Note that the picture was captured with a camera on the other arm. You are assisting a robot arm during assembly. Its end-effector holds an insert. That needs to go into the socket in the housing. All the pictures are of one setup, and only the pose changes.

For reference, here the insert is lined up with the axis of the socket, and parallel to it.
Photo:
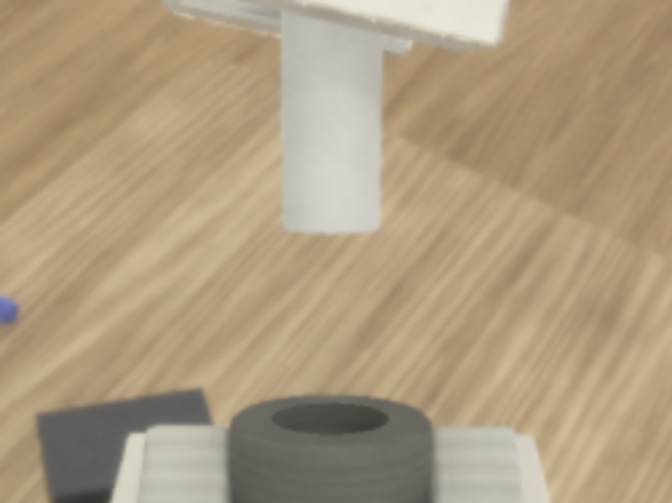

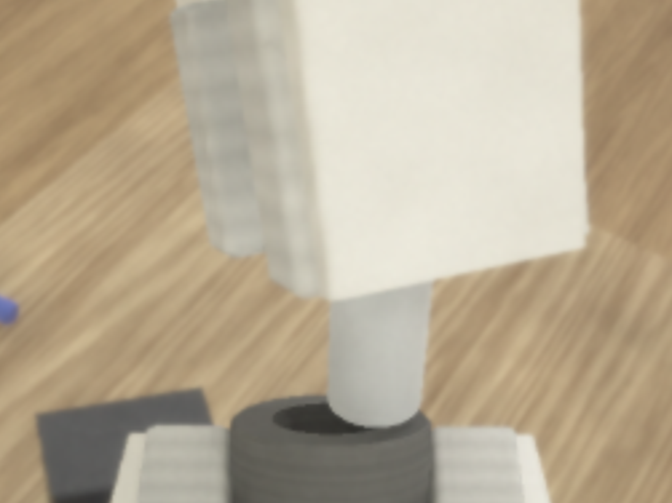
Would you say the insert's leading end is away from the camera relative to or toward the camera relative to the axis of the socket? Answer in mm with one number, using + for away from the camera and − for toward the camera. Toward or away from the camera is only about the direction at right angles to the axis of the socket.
-1.0
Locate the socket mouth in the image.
(330,418)
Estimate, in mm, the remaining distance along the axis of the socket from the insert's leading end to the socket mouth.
2.2 mm

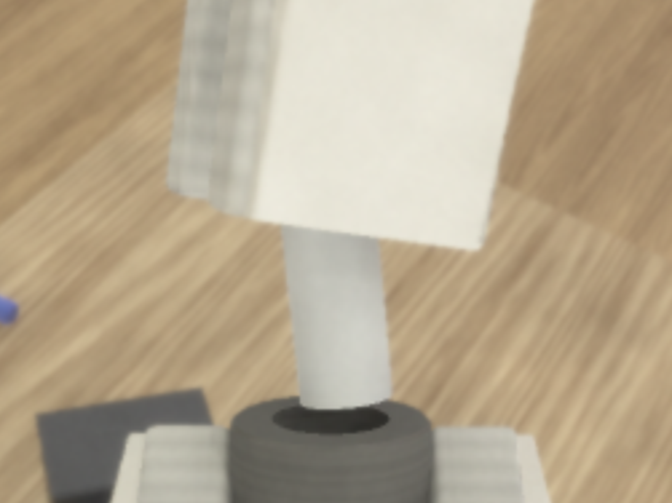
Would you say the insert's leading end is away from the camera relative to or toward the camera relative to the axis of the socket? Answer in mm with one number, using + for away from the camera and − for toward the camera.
0.3
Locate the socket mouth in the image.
(330,418)
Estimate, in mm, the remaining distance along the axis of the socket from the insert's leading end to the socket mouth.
1.8 mm

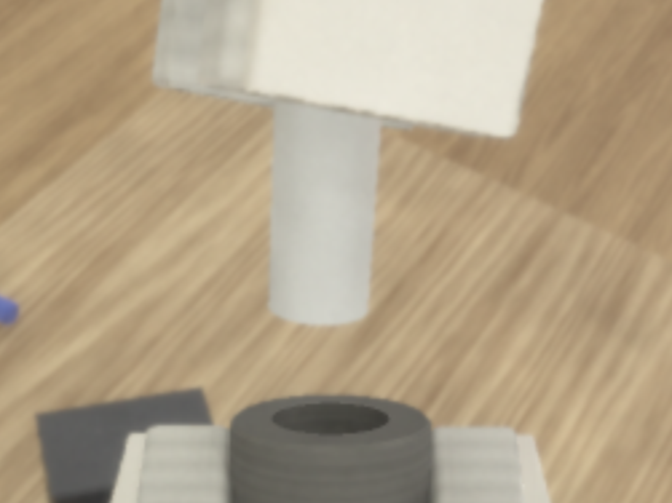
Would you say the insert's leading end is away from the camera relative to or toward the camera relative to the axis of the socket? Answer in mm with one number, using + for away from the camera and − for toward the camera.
-4.7
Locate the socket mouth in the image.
(330,418)
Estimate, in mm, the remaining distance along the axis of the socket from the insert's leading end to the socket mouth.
10.8 mm

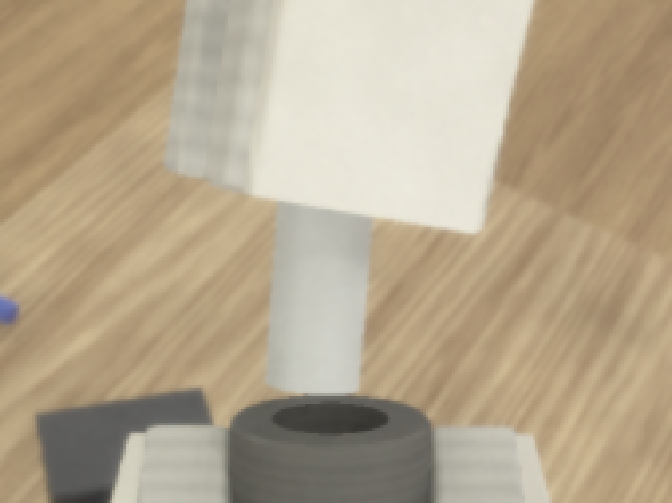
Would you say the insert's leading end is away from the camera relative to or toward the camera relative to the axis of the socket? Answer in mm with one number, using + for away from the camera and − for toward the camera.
-0.5
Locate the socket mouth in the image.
(330,418)
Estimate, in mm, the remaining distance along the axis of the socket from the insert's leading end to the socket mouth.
3.2 mm

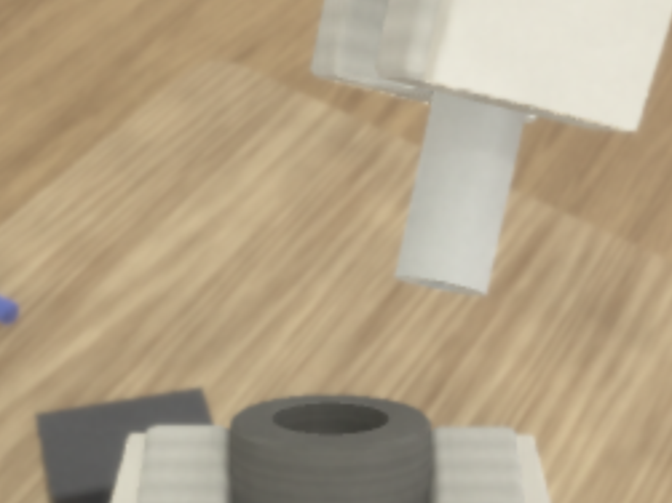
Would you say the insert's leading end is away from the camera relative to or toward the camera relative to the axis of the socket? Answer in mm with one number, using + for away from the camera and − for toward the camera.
3.5
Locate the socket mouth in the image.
(330,418)
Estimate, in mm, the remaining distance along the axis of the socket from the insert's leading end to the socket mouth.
11.4 mm

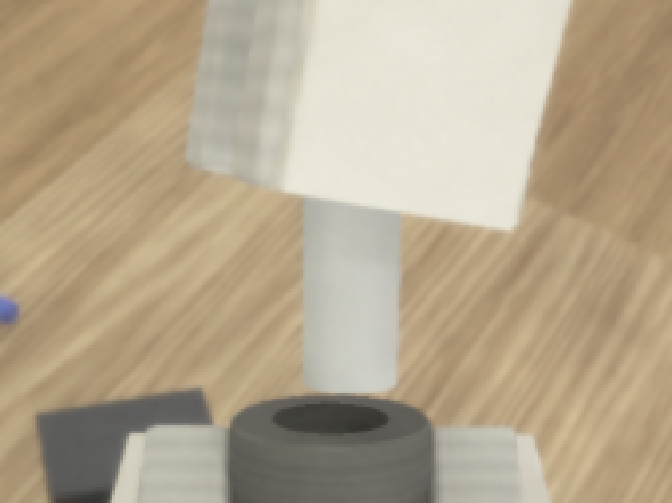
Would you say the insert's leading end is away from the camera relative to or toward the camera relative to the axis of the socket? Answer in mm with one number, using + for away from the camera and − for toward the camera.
-1.6
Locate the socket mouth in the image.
(330,418)
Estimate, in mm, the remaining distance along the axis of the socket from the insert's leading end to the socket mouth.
3.7 mm

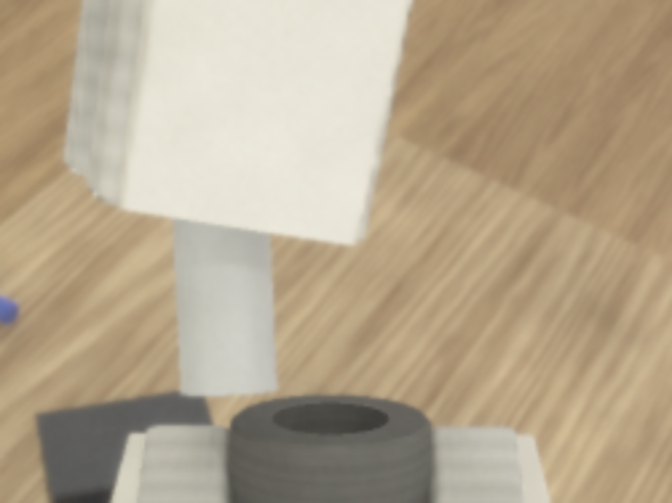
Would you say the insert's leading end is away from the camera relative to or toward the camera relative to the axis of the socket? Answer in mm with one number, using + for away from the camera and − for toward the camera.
-2.4
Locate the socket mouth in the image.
(330,418)
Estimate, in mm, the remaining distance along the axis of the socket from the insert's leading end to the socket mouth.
3.1 mm
